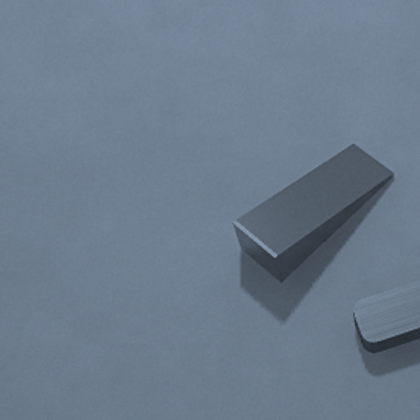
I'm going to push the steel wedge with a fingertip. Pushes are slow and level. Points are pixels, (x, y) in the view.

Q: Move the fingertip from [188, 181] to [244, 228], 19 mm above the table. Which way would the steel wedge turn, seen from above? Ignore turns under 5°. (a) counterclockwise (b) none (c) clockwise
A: a
